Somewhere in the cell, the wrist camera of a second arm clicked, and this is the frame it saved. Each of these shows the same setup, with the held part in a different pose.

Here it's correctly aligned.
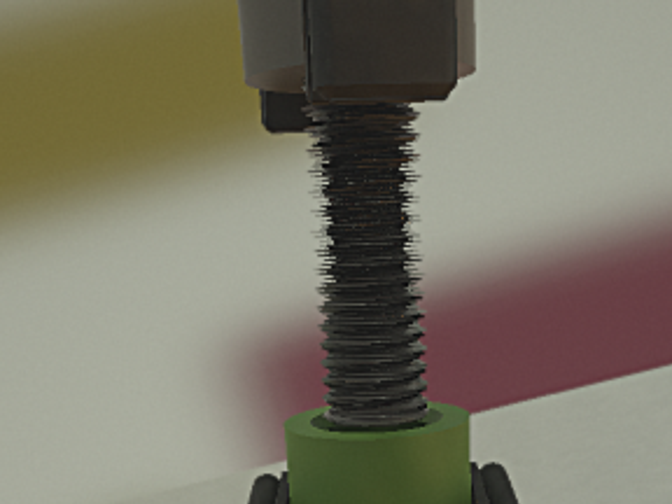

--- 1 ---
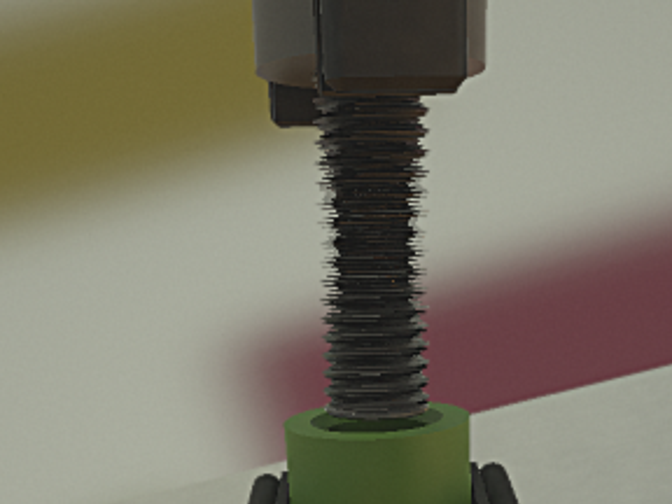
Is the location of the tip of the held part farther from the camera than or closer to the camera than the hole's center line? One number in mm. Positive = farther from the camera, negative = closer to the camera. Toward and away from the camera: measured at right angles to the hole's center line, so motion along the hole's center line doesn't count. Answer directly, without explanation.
0.0

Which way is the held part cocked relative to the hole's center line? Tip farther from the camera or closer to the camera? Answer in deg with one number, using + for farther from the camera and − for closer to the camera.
-1

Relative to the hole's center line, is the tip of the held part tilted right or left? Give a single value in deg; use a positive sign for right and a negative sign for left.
-2

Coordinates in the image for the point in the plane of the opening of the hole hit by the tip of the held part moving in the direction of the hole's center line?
[376, 418]

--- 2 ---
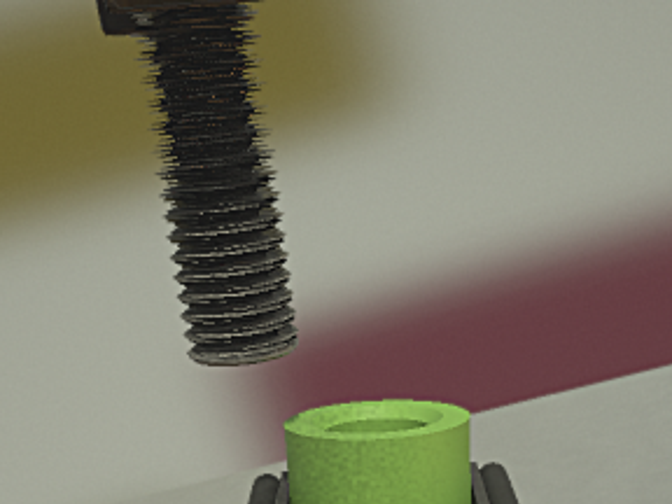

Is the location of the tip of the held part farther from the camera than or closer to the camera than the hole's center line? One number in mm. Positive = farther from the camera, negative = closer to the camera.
-2.8

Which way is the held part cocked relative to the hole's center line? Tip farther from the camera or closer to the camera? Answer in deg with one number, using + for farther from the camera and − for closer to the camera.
7

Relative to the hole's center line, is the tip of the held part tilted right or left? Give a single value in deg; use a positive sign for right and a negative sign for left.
3

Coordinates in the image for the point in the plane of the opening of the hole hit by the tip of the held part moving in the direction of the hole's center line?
[252, 431]

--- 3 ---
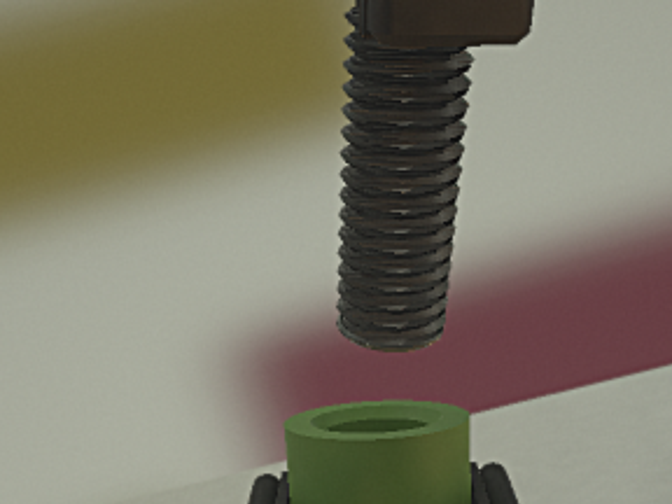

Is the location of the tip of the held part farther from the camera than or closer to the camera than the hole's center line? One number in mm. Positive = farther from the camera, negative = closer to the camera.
0.2

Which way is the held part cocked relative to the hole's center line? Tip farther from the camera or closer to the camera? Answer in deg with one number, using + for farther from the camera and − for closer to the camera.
20

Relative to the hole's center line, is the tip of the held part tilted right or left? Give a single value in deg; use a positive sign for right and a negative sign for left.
-6

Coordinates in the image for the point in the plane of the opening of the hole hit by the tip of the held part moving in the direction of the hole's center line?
[394, 417]
